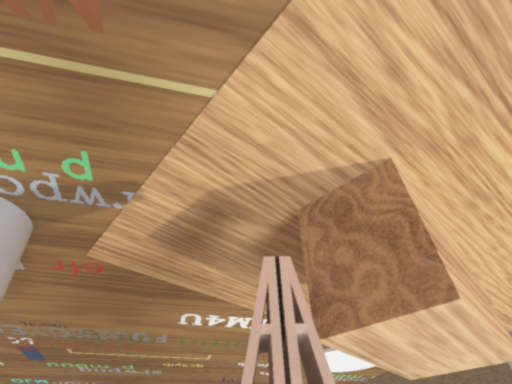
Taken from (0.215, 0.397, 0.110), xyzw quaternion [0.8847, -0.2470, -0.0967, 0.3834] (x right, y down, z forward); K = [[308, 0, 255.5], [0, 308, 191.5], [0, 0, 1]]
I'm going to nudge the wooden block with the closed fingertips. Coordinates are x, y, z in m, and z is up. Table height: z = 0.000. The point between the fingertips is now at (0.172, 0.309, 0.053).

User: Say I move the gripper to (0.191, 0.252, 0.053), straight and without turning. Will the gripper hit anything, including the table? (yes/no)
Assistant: yes

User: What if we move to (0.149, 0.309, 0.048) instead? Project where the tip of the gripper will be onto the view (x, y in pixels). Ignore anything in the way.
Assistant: (224, 270)

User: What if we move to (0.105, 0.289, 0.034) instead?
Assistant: (177, 285)

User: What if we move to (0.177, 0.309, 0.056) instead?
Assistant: (289, 267)

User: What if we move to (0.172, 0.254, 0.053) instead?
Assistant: (330, 316)

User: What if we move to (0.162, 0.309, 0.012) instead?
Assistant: (250, 193)

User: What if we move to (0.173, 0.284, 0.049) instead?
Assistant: (304, 280)

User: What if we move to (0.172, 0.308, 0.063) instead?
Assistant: (278, 292)
